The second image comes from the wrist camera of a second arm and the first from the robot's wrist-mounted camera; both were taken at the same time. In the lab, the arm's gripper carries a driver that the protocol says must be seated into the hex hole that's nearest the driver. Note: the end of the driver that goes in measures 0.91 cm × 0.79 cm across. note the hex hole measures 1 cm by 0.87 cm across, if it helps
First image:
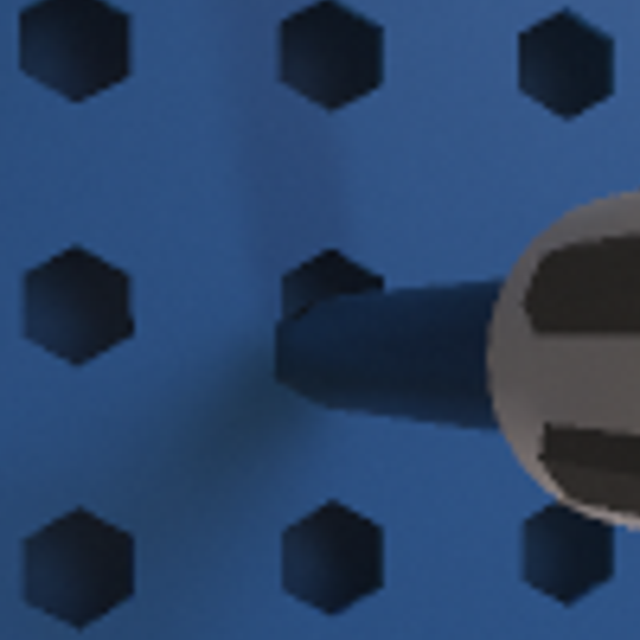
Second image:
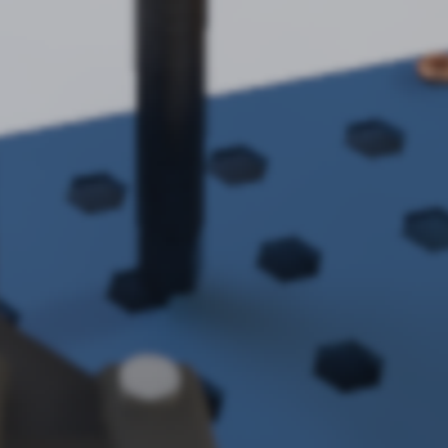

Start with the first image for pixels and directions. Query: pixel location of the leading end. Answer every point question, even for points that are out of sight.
(320, 352)
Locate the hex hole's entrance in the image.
(332, 306)
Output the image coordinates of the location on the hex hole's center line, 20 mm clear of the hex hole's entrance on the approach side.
(378, 302)
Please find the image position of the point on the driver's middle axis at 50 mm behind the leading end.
(498, 355)
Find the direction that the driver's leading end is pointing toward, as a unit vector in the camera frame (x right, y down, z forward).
[-0.37, -0.01, 0.93]
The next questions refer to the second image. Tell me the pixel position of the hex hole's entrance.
(139, 289)
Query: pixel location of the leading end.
(169, 280)
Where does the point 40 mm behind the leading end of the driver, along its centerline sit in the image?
(170, 29)
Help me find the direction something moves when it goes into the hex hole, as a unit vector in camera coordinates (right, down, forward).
[0.06, 0.77, 0.64]
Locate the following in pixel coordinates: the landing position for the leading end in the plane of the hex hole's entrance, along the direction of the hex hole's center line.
(169, 291)
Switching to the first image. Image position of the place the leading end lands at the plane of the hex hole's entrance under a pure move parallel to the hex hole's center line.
(316, 352)
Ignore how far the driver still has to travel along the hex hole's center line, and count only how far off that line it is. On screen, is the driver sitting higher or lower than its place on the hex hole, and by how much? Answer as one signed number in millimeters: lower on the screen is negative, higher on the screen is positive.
-3.8 mm
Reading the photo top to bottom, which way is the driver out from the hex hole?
Toward the bottom
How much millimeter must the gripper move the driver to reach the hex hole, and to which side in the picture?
1.4 mm to the right
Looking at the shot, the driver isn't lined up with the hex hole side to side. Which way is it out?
Left
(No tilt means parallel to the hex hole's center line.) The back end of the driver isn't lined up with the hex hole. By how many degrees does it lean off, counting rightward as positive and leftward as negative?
+3°
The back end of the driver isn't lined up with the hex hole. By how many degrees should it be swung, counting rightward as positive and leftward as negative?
-3°
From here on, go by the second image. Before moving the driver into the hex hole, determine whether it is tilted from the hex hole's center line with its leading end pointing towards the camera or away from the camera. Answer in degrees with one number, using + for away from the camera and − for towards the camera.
-2
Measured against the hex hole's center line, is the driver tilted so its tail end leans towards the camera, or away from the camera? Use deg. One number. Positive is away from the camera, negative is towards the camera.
2
